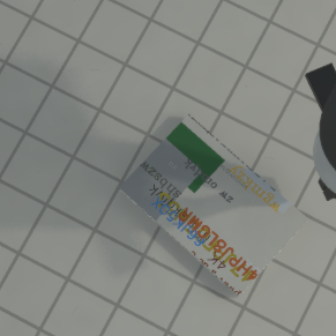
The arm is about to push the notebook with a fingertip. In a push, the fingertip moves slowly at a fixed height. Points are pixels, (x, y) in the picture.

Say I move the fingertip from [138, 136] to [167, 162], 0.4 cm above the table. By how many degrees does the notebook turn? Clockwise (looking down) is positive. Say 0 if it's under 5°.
0
